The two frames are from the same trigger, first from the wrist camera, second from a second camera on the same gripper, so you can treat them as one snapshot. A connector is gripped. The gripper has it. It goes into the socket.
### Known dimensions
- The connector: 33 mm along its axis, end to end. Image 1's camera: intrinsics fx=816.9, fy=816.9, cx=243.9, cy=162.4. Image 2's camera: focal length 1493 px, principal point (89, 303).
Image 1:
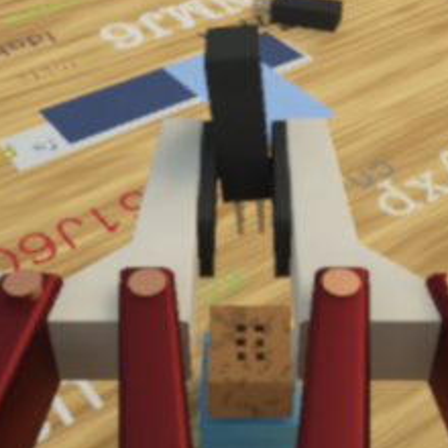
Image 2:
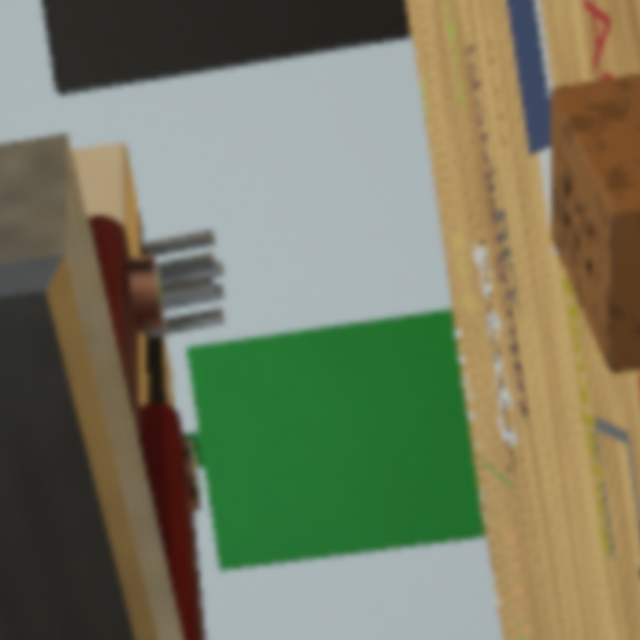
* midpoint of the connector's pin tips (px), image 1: (251, 219)
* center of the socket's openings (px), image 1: (250, 341)
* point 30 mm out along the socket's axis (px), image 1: (251, 224)
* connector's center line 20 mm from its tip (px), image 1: (240, 118)
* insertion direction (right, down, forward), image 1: [0.00, 0.80, 0.60]
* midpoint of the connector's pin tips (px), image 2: (218, 275)
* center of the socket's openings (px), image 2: (577, 227)
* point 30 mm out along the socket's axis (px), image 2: (224, 280)
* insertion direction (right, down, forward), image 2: [0.98, -0.15, -0.11]
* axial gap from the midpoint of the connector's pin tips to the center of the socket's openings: 30.5 mm
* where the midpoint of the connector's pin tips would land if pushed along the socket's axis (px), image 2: (575, 222)
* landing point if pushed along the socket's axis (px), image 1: (250, 339)
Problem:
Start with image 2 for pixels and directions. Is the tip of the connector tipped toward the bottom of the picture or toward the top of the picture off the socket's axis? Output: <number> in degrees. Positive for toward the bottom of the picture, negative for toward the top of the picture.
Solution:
-2.2
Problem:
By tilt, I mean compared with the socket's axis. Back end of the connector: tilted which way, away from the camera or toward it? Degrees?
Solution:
Away from the camera, 6.1°
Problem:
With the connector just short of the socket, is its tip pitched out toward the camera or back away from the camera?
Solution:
Out toward the camera
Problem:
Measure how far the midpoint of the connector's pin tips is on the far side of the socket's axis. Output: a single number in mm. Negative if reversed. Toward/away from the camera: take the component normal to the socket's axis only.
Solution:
0.5
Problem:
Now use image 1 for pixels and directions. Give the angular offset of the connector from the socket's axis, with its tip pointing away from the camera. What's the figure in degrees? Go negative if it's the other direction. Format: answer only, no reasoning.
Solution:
-3.6
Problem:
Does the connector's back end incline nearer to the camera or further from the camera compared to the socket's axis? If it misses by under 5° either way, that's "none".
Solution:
none
